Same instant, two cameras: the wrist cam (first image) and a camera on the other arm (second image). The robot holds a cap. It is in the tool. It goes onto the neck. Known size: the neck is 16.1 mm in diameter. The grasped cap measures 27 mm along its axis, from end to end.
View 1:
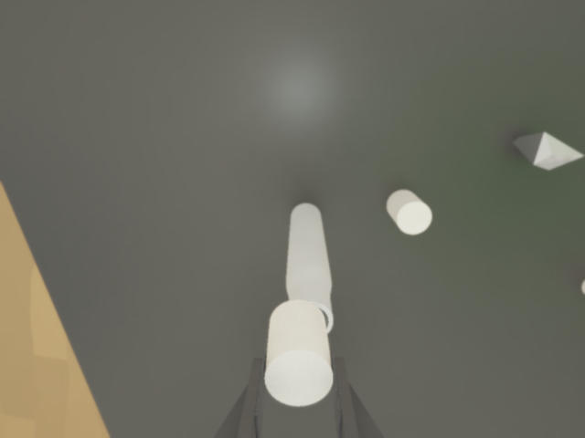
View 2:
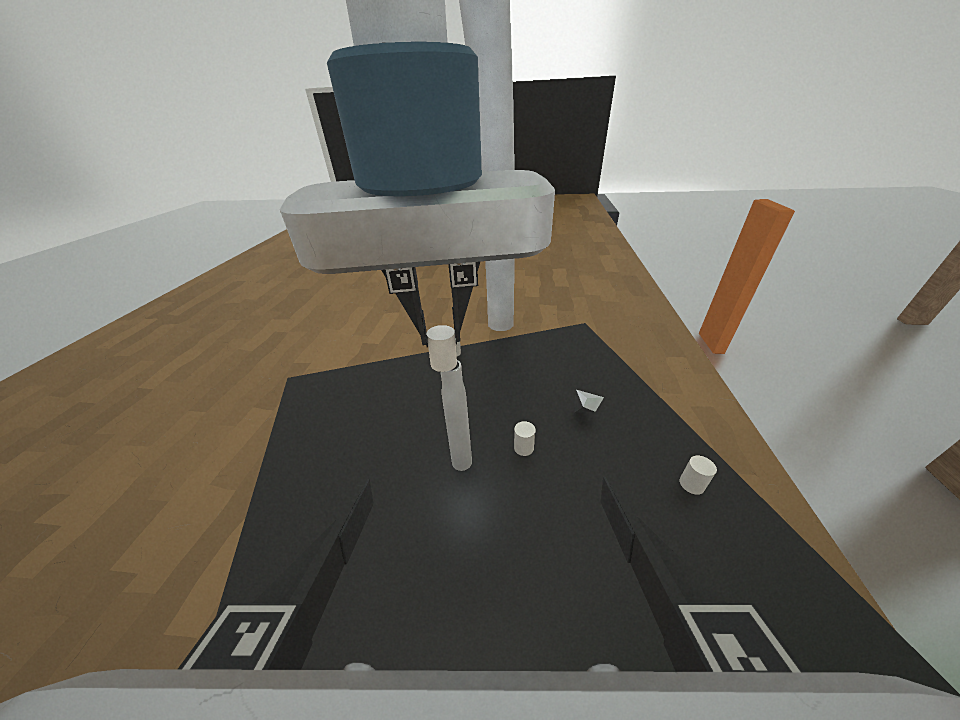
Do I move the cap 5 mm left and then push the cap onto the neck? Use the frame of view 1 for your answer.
No. That move goes the wrong way. Move the cap 5 mm right. Then push it straight on.
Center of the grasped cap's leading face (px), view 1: (297, 323)
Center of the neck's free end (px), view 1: (310, 321)
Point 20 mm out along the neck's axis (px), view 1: (312, 359)
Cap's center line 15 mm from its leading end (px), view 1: (298, 350)
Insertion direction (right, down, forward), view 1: [0.02, -0.32, 0.95]
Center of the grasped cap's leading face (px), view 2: (443, 363)
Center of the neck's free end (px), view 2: (450, 365)
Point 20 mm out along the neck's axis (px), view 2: (447, 343)
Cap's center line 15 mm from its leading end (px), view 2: (442, 347)
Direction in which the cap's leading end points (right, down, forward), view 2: [0.02, 0.80, 0.60]
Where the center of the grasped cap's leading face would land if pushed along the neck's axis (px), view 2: (444, 365)
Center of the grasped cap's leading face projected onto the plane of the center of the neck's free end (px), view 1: (297, 321)
